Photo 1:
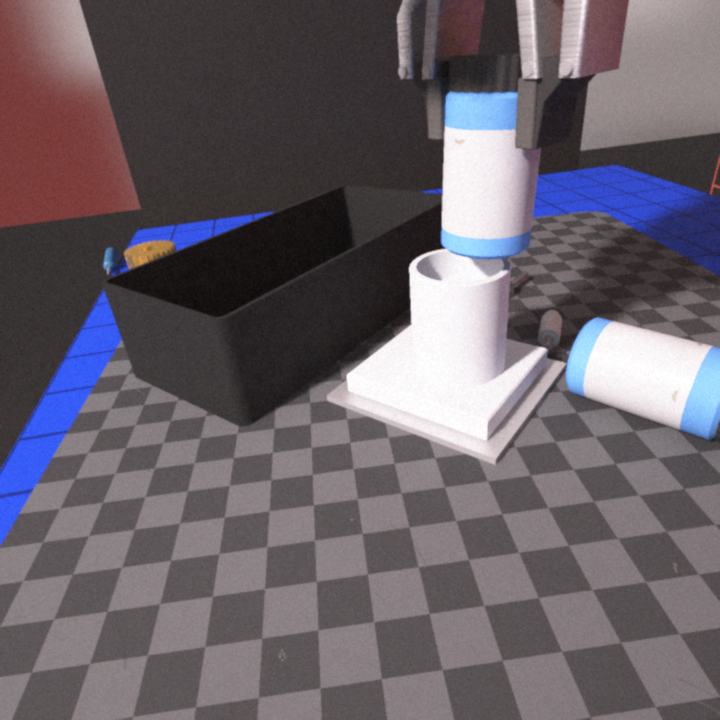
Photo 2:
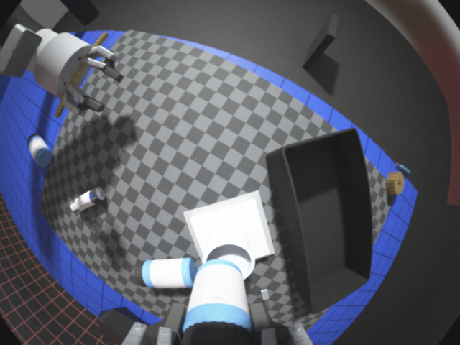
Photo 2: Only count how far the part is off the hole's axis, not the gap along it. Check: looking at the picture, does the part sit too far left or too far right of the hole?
Too far left
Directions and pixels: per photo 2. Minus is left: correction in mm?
8.3 mm
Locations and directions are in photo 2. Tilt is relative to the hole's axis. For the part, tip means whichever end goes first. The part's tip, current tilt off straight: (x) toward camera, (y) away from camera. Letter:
x
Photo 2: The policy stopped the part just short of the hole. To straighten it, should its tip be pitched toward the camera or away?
Its tip should be pitched away from the camera.
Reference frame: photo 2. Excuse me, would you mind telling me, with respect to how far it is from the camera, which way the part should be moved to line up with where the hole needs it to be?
Nearer the camera
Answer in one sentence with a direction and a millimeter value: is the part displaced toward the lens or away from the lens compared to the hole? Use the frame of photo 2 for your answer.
It is displaced 7.7 mm away from the lens.
